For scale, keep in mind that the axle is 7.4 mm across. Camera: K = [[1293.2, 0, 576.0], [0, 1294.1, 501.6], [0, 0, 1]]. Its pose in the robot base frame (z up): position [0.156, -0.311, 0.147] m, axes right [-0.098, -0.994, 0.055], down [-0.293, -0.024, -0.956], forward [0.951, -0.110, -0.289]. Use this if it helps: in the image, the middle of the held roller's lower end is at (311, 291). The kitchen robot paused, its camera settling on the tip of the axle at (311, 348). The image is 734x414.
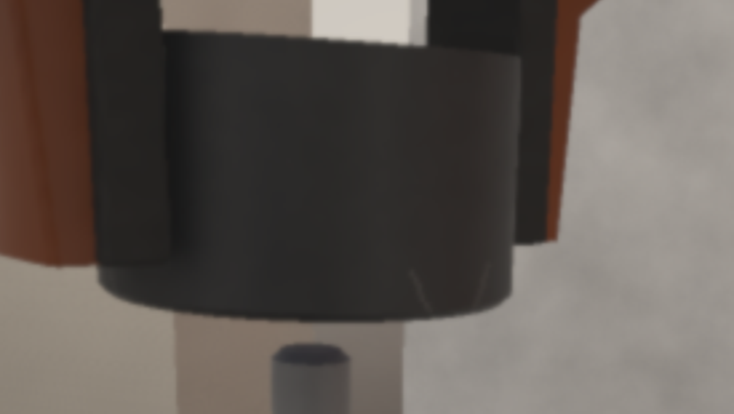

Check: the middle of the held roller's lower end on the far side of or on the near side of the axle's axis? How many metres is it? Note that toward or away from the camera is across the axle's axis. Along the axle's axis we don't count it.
0.000 m
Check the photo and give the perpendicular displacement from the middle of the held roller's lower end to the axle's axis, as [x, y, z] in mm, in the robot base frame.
[0.0, 0.0, 0.0]
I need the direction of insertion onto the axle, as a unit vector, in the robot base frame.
[0.00, 0.00, -1.00]
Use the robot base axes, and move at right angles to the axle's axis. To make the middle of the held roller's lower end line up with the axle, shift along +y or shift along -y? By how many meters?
0.000 m
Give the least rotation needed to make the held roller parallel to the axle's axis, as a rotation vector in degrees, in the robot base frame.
[0, 0, 0]
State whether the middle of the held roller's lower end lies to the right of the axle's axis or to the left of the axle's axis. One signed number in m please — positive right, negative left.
0.000
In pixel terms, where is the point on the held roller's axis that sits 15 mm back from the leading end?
(310, 122)
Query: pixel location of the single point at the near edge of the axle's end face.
(311, 354)
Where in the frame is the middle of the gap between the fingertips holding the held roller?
(315, 246)
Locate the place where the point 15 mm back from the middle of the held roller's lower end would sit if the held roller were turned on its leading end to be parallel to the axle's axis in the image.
(310, 122)
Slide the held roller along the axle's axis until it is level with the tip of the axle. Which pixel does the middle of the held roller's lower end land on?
(311, 348)
